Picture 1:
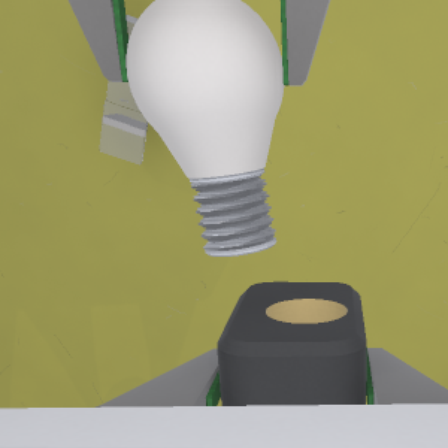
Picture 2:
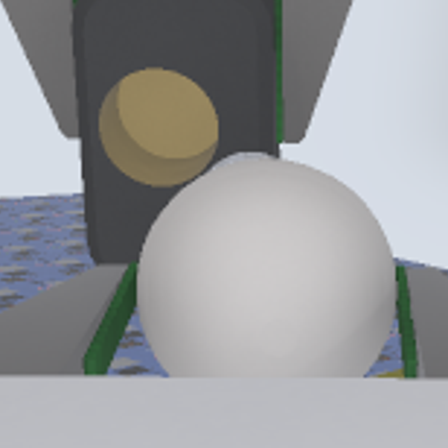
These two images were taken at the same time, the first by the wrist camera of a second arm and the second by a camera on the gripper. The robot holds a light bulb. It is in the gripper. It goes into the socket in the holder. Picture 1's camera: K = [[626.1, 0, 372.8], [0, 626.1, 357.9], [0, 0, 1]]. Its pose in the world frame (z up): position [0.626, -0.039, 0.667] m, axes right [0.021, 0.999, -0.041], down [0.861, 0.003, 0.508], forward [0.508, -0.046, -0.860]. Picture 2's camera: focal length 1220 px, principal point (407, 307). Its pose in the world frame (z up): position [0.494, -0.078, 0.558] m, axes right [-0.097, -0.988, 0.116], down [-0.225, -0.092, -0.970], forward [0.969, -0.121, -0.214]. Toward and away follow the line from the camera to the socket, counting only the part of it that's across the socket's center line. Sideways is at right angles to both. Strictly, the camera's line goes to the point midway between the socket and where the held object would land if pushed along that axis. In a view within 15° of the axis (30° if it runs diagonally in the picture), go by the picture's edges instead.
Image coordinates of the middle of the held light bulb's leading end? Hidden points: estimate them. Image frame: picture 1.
(241, 248)
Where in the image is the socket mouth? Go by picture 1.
(306, 310)
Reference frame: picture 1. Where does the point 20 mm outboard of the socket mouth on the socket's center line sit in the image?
(304, 221)
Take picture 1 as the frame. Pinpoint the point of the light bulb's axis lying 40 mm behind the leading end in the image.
(204, 56)
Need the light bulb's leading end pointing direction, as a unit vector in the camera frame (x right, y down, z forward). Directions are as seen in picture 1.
[0.11, 0.92, 0.38]
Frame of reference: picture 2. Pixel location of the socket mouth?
(158, 128)
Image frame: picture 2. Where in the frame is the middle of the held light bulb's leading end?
(250, 204)
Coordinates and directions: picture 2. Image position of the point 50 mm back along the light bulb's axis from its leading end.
(277, 331)
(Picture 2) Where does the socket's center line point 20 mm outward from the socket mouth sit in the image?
(138, 161)
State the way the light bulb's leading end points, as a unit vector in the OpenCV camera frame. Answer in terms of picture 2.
[-0.18, -0.36, 0.92]
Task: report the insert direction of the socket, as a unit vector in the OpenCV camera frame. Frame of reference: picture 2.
[-0.05, -0.37, 0.93]
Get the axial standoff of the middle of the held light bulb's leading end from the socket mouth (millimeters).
12.3 mm
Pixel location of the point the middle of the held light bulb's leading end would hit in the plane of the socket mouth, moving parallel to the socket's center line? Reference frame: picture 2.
(256, 182)
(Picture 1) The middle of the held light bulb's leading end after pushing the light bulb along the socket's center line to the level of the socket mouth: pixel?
(244, 299)
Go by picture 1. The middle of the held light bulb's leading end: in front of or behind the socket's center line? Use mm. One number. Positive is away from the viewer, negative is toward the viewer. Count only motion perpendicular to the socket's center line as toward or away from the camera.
9.8
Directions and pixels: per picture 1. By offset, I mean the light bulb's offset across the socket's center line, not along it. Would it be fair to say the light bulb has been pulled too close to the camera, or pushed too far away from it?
pushed
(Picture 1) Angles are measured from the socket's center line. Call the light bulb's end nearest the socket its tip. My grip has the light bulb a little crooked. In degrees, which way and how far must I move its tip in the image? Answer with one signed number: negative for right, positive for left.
7°
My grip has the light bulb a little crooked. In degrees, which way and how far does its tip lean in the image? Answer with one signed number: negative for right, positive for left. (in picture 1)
-7°
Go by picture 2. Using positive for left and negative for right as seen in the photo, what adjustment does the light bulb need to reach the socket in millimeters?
+17.0 mm
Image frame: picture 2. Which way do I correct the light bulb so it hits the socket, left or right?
left
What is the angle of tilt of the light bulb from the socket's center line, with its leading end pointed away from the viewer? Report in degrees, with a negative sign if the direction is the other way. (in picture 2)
3
